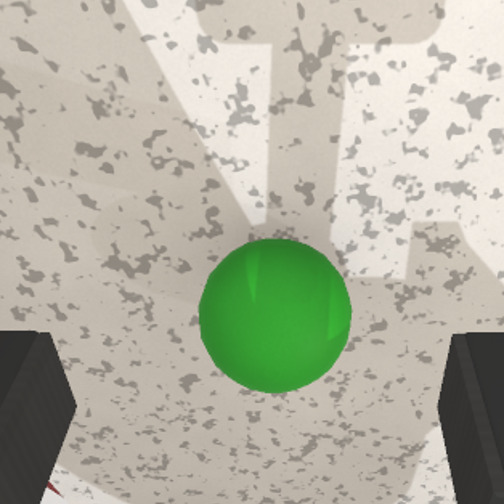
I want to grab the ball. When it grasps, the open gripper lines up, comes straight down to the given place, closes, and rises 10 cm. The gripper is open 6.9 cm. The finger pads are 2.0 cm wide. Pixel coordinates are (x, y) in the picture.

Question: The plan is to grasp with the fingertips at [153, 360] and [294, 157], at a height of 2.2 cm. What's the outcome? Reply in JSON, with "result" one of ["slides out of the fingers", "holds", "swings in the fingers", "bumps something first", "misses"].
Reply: {"result": "slides out of the fingers"}
